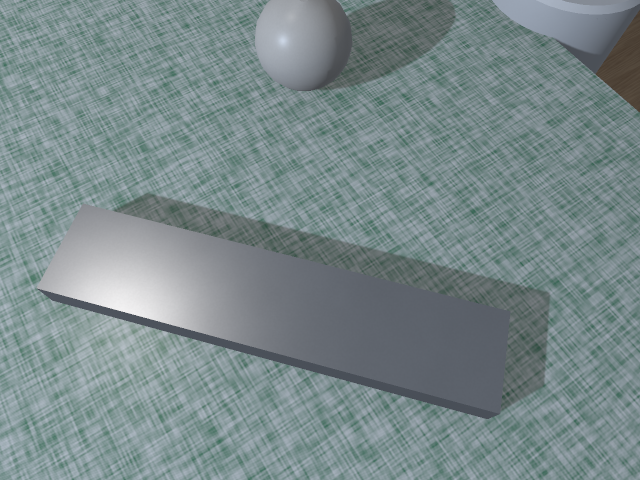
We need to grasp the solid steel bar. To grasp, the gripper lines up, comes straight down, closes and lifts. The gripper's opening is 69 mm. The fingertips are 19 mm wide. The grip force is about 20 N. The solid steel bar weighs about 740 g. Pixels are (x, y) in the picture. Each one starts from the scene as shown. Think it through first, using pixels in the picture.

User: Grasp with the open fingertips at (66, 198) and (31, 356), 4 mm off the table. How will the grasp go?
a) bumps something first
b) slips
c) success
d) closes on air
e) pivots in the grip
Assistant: Way in: clear.
The fingers overlap it by 10 mm from their tips.
They meet a corner or a slope.
That's too steep for friction to hold.
Answer: b

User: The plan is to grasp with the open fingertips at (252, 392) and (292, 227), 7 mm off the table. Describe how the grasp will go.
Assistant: Way in: clear.
The fingers overlap it by 7 mm from their tips.
Width at the pads: 39 mm
Once gripped, the pads press on it head-on.
Weight: about 740 g
Center of mass: (274, 305), 1 mm horizontally from the middle of where it's gripped
The pads can hold that.
Answer: It's held firmly, and lifts cleanly.

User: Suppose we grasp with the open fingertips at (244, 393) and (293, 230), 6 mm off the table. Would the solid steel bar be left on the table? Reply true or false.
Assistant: Way in: clear.
The fingers overlap it by 7 mm from their tips.
Width at the pads: 38 mm
Once gripped, the pads press on it head-on.
Weight: about 740 g
Center of mass: (274, 305), 2 mm horizontally from the middle of where it's gripped
The pads can hold that.
Answer: false

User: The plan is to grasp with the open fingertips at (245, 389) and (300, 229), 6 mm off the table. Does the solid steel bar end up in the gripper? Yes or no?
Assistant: Way in: clear.
The fingers overlap it by 8 mm from their tips.
Width at the pads: 39 mm
Once gripped, the pads press on it head-on.
Weight: about 740 g
Center of mass: (274, 305), 1 mm horizontally from the middle of where it's gripped
The pads can hold that.
Answer: Yes

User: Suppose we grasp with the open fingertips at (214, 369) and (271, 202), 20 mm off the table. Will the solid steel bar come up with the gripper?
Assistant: Way in: clear.
Between the pads: nothing. They close 6 mm short of it.
Answer: No

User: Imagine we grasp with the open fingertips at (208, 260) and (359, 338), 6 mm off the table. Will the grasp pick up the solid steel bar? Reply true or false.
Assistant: Way in: a finger hits the solid steel bar at (373, 312).
Answer: false
